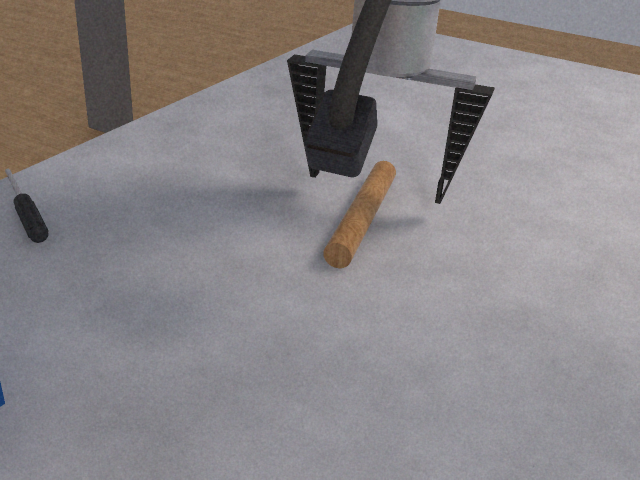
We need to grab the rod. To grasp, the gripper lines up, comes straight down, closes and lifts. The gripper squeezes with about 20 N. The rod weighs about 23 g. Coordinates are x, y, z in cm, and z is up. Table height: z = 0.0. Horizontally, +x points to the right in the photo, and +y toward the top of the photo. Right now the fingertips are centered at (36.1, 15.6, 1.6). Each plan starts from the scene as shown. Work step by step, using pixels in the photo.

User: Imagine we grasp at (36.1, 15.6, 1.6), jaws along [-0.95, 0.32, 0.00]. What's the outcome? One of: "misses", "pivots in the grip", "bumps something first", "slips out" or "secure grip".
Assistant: Open fingertips: (317, 175) and (436, 200)
Their height above the table: 1.6 cm
Way in: clear.
The fingers overlap it by 0.3 cm from their tips.
They meet a corner or a slope.
That's too steep for friction to hold.
Answer: slips out

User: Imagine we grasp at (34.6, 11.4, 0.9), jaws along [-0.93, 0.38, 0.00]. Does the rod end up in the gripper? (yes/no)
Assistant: Open fingertips: (297, 208) and (420, 239)
Their height above the table: 0.9 cm
Way in: clear.
The fingers overlap it by 1.0 cm from their tips.
Width at the pads: 1.9 cm
Once gripped, the pads press on it about 5° from head-on.
Weight: about 23 g
Center of mass: (363, 209), 2.0 cm horizontally from the middle of where it's gripped
The pads can hold that.
Answer: yes

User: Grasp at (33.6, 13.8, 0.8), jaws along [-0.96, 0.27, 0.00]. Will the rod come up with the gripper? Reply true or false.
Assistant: Open fingertips: (282, 196) and (404, 219)
Their height above the table: 0.8 cm
Way in: clear.
The fingers overlap it by 1.2 cm from their tips.
Width at the pads: 1.8 cm
Once gripped, the pads press on it head-on.
Weight: about 23 g
Center of mass: (363, 209), 0.0 cm horizontally from the middle of where it's gripped
The pads can hold that.
Answer: true
